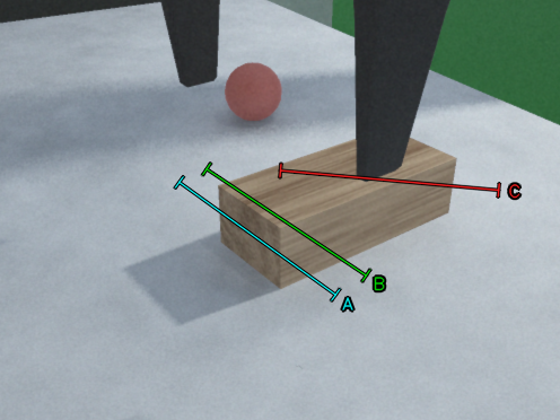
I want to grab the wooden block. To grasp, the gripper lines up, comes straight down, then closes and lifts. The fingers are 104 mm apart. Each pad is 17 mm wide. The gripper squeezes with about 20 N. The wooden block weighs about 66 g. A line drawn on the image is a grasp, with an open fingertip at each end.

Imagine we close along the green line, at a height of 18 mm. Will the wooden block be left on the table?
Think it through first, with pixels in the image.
Open fingertips: (206, 169) and (366, 275)
Way in: clear.
The fingers overlap it by 9 mm from their tips.
Width at the pads: 41 mm
Once gripped, the pads press on it head-on.
Weight: about 66 g
Center of mass: (340, 199), 34 mm horizontally from the middle of where it's gripped
The pads can hold that.
Answer: No.
